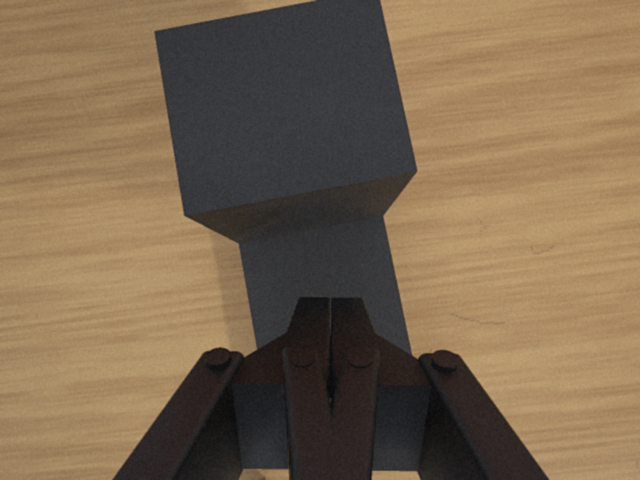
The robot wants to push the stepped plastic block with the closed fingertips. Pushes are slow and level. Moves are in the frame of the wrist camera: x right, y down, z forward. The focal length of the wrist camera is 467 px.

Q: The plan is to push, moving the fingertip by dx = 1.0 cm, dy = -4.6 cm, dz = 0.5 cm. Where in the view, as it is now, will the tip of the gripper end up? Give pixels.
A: [371, 147]

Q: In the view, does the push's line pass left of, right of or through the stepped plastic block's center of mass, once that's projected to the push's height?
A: Right of it

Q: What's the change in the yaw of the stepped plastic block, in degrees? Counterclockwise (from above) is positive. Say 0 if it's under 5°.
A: 20

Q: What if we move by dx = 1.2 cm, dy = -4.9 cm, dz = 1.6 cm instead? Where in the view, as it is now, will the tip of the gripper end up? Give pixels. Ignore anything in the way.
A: [374, 142]

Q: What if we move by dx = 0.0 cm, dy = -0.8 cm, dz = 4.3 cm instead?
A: [327, 285]
